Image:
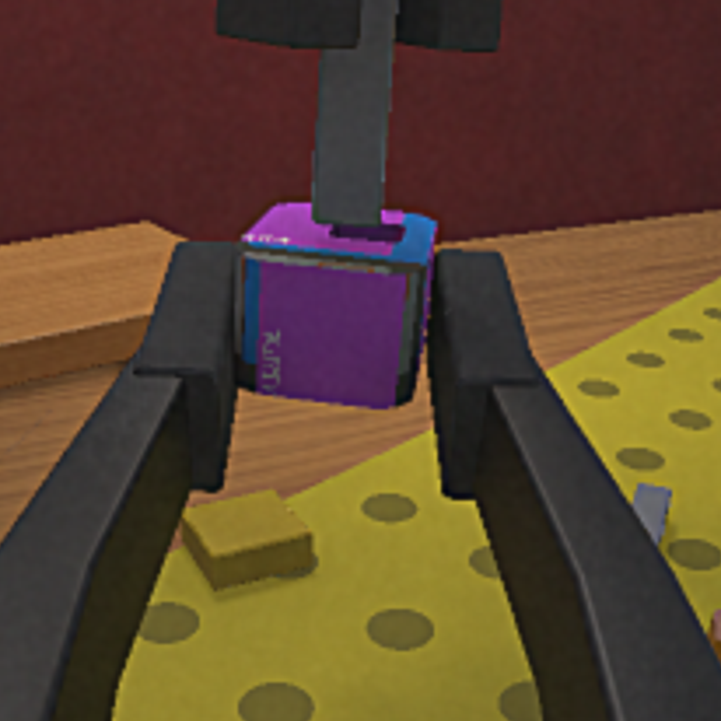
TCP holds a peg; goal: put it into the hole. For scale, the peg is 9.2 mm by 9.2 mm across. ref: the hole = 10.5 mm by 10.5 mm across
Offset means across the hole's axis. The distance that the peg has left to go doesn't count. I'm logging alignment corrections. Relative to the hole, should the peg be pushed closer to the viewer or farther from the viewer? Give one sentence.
It should be pushed farther from the viewer.
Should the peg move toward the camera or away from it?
away
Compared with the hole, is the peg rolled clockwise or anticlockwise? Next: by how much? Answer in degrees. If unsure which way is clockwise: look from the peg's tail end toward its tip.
Anticlockwise, 11 degrees
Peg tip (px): x=344, y=218
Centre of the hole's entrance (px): x=368, y=230
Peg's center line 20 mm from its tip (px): x=354, y=70
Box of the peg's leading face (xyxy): [314, 209, 376, 227]
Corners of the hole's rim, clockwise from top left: x=337, y=218, x=407, y=225, x=401, y=244, x=326, y=236
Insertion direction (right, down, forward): [-0.06, 0.95, 0.31]
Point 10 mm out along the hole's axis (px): x=373, y=162
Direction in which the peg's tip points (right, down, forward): [-0.06, 0.95, 0.31]
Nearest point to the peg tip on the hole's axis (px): x=369, y=206
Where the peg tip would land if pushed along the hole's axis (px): x=343, y=243
